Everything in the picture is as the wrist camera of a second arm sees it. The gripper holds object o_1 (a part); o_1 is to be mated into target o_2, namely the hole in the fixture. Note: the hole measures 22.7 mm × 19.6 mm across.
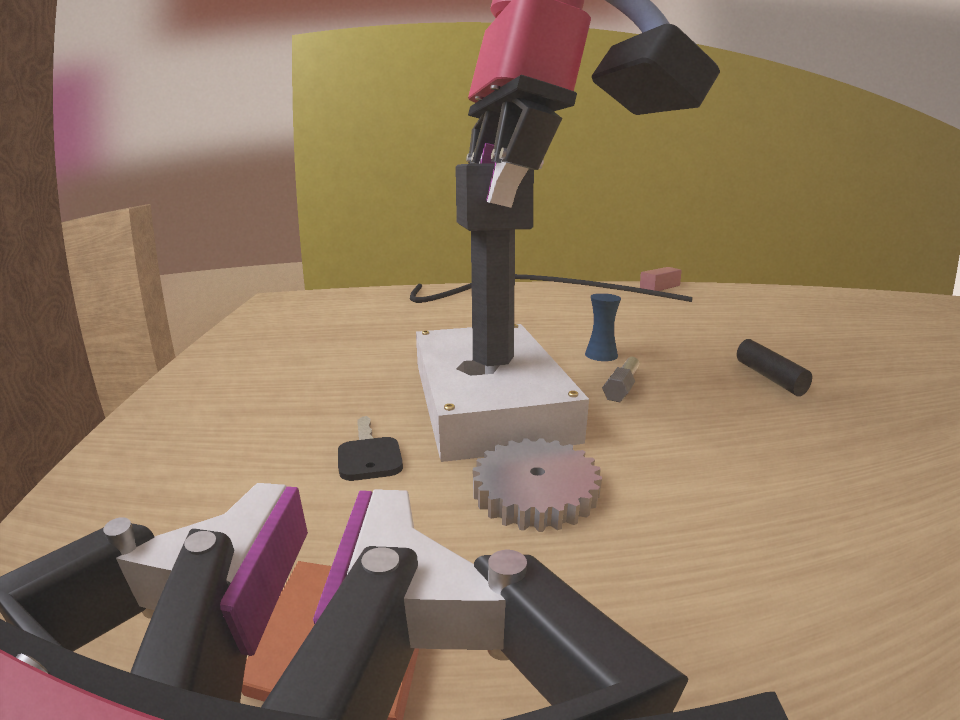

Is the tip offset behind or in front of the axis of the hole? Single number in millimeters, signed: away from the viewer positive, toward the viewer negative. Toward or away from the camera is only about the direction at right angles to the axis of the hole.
2.9

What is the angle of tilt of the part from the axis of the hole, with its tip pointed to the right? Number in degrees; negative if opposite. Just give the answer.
0

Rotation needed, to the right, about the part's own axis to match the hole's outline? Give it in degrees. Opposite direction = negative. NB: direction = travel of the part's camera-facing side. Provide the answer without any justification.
0

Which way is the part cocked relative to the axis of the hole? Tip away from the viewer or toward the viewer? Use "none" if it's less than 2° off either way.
none

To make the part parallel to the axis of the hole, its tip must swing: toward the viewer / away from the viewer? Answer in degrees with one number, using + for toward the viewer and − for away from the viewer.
0

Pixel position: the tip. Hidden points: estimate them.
[493, 358]

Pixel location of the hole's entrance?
[478, 367]

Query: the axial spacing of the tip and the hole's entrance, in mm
3.4 mm

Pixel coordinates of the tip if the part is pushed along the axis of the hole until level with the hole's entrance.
[493, 364]

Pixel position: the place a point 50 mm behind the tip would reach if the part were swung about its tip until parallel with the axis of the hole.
[493, 260]
